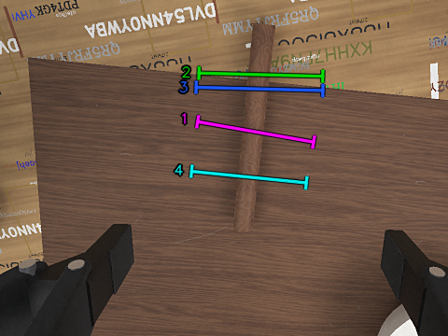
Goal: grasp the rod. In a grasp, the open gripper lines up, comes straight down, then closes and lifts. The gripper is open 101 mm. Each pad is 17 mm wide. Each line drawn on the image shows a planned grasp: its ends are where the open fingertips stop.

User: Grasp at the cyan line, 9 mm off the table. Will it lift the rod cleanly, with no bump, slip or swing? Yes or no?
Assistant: Yes
